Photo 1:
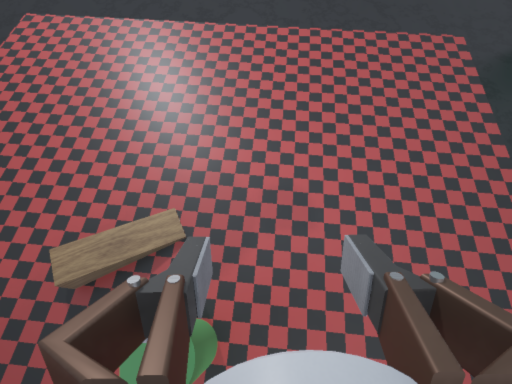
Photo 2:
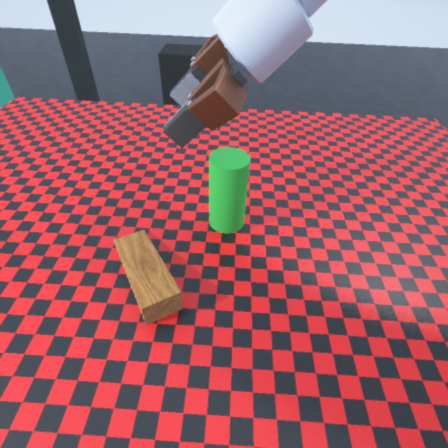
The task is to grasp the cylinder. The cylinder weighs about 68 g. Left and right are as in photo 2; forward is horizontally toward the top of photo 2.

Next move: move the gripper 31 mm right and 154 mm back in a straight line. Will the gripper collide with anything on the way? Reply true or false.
false
